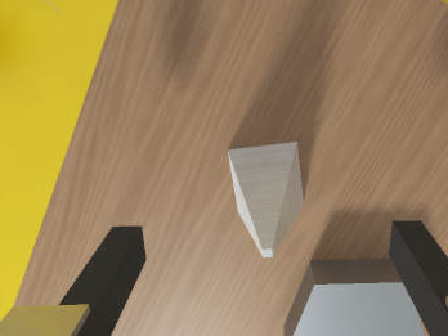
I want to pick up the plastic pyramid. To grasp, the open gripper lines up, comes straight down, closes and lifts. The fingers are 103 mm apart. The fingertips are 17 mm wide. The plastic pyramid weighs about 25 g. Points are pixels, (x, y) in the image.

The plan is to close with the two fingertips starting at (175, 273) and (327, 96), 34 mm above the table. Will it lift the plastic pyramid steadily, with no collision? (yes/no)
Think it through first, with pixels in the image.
Way in: clear.
The fingers overlap it by 20 mm from their tips.
They meet a corner or a slope.
That's too steep for friction to hold.
Answer: no
